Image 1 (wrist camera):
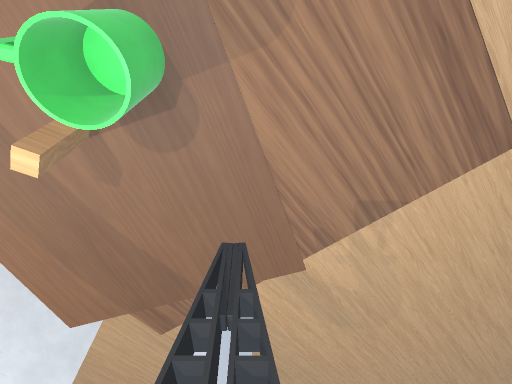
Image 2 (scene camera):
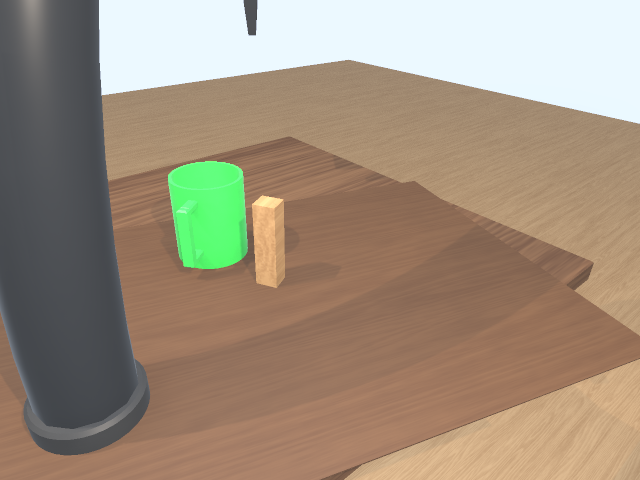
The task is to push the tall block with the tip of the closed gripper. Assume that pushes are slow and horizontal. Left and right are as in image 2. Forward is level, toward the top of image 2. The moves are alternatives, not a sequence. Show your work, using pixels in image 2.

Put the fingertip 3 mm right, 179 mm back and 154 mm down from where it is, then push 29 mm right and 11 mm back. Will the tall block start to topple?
Center of mass: (269, 242)
Path: (242, 212) to (268, 217)
The push is 80 mm up, and the edge of the base is 13 mm past the center of mass.
Tipping takes table friction over about 0.2, and most tables have more.
Answer: Yes.

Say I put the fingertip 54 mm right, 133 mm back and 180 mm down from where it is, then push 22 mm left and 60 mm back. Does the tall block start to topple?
Center of mass: (269, 242)
Path: (291, 215) to (268, 240)
The push is 53 mm up, and the edge of the base is 12 mm past the center of mass.
Tipping takes table friction over about 0.2, and most tables have more.
Answer: Yes.

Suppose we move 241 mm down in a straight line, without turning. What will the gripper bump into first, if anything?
Path of the gripper's tip: (252, 34) to (260, 209)
Height above the table: 234 mm to -8 mm
After 234 mm, a finger hits the table at (262, 205).
Answer: The table
